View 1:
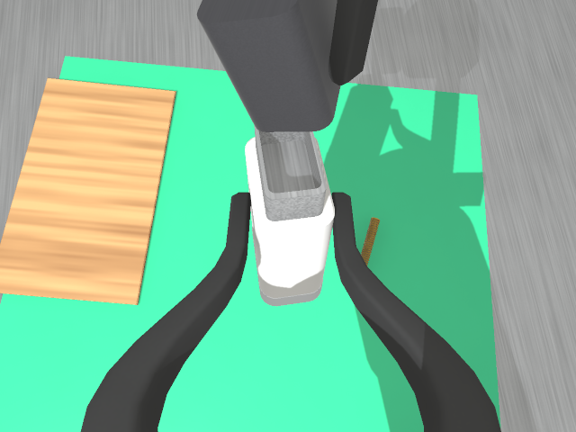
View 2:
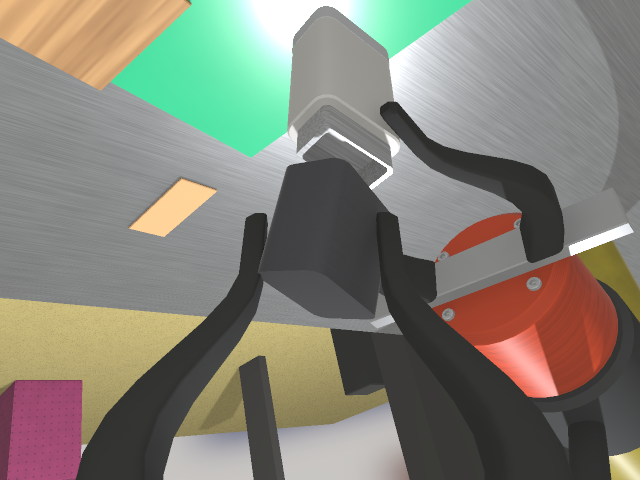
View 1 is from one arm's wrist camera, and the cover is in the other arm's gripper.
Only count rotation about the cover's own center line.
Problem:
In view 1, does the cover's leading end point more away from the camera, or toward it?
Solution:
Away
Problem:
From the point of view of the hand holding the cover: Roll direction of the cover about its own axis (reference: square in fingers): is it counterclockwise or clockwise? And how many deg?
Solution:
Counterclockwise, 30°
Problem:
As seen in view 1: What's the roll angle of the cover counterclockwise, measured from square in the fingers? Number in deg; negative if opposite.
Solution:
30
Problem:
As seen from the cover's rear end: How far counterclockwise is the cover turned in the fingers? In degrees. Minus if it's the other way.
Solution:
30
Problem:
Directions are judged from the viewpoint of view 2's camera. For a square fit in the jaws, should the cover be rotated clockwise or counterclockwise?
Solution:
Clockwise
